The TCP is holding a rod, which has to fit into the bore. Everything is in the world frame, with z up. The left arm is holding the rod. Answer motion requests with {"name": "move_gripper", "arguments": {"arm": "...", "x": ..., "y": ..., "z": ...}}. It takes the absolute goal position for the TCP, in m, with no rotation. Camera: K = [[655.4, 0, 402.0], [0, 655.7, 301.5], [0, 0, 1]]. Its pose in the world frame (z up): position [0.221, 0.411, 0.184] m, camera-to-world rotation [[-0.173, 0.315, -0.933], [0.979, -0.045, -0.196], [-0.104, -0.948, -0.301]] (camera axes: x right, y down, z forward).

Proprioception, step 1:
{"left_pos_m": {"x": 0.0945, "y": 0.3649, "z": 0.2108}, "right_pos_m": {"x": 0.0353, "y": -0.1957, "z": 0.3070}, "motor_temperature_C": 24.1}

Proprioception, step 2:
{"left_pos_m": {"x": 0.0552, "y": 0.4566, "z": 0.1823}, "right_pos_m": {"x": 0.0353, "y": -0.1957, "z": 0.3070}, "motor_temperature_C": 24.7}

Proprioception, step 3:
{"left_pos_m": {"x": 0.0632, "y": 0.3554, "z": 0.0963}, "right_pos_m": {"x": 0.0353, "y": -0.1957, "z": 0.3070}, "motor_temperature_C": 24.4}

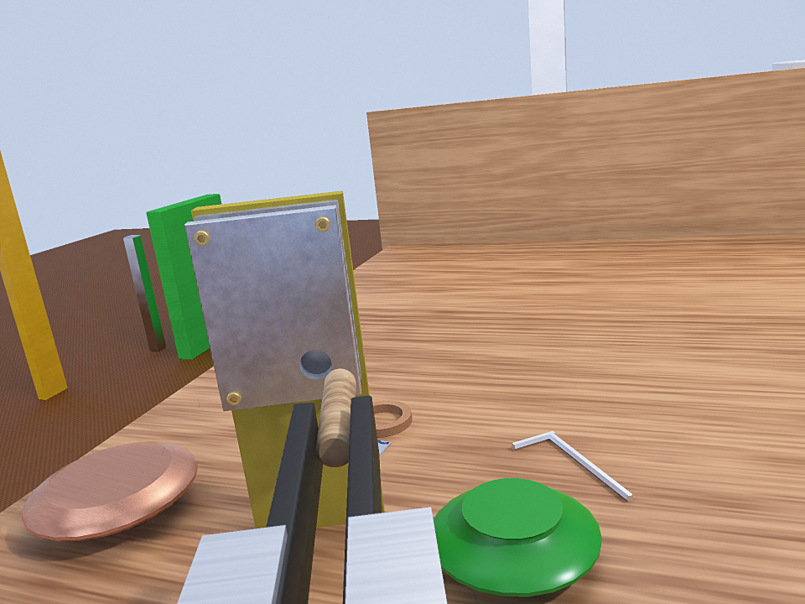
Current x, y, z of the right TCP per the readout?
{"x": 0.0353, "y": -0.1957, "z": 0.3070}

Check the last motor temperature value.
24.4 C

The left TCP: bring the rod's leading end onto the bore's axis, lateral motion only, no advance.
{"name": "move_gripper", "arguments": {"arm": "left", "x": 0.0660, "y": 0.3435, "z": 0.0868}}
